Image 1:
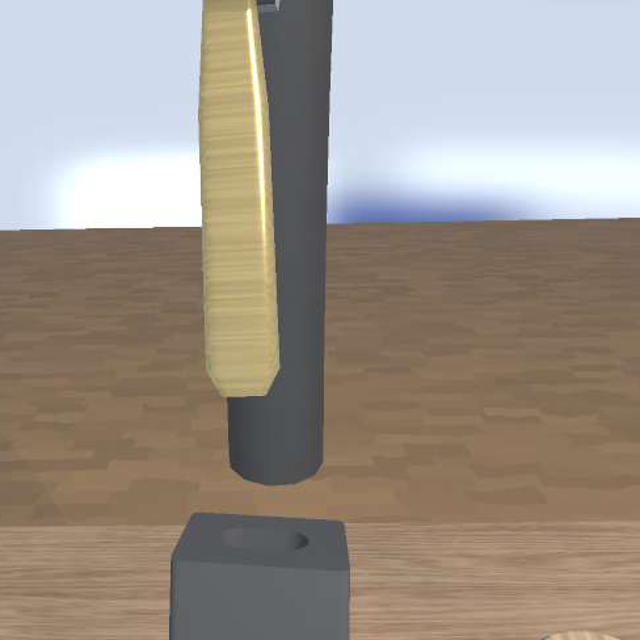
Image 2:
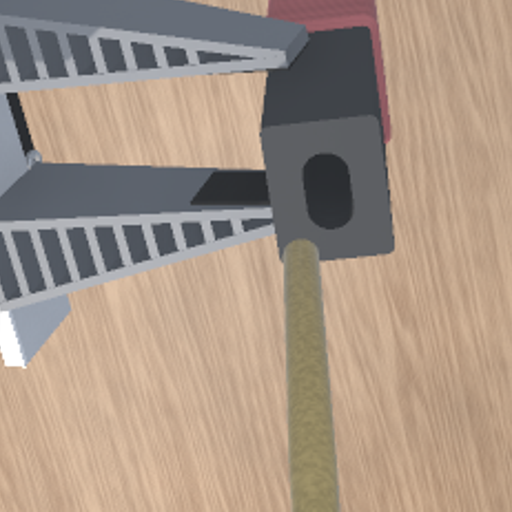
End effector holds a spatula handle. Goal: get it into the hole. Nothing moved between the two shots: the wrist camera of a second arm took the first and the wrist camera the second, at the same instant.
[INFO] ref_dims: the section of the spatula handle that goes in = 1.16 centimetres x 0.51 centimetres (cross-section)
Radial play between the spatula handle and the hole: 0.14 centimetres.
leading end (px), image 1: (243, 395)
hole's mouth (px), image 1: (263, 538)
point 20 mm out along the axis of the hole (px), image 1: (265, 411)
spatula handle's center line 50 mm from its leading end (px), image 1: (232, 83)
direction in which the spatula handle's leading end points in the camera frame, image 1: [0.04, 0.99, -0.11]
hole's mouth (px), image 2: (328, 191)
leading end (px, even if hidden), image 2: (301, 261)
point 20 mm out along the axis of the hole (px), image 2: (328, 265)
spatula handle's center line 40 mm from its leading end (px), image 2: (312, 458)
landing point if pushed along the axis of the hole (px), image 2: (304, 176)
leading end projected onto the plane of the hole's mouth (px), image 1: (240, 546)

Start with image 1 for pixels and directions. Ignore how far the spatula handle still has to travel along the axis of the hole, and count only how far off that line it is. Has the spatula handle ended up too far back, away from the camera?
No

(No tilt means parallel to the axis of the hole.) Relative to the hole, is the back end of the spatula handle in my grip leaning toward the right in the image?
No

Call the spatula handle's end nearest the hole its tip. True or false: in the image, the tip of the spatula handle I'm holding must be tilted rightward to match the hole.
False

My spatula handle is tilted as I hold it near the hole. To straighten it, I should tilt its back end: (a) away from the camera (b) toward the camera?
b
